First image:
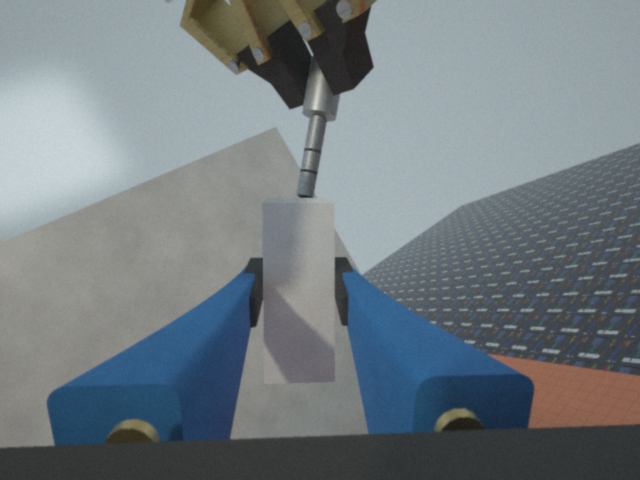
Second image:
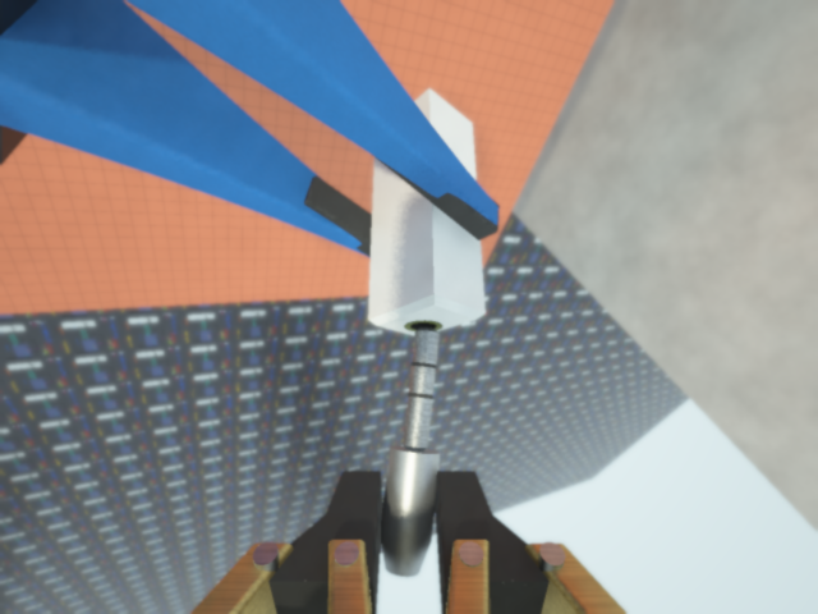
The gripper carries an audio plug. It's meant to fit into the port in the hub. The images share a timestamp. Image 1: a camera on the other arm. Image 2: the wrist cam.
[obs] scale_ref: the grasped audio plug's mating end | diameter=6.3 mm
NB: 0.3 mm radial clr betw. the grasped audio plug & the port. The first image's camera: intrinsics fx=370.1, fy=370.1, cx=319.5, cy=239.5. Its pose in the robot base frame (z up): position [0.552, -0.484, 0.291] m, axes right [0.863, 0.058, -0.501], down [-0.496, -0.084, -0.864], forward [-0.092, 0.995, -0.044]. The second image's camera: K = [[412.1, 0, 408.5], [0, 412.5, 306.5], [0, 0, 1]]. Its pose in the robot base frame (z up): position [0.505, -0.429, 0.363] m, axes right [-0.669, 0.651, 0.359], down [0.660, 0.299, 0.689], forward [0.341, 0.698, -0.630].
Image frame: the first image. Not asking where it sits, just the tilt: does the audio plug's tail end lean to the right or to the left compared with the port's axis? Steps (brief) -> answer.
Tip at [304, 198]
30 mm back along its center line: [319, 115]
If it were straight, that would be at [303, 113]
The difference has a component of 15.2 px to the right
At about 2.79 px/mm, that's 15.2 / 2.79 = 5.4 mm
Its tail end leans asin(5.4 / 30) = 10° that way, so its tip points to the left
So: right
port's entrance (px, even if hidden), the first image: [305, 199]
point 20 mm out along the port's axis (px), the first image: [304, 143]
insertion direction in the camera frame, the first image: [0.00, 1.00, 0.05]
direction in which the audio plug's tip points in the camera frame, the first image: [-0.18, 0.98, 0.03]
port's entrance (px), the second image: [423, 326]
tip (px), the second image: [427, 329]
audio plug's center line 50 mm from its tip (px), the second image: [405, 539]
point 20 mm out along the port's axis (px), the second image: [424, 405]
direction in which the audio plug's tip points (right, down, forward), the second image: [0.11, -0.97, 0.21]
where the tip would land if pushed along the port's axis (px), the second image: [427, 327]
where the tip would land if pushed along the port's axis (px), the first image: [304, 199]
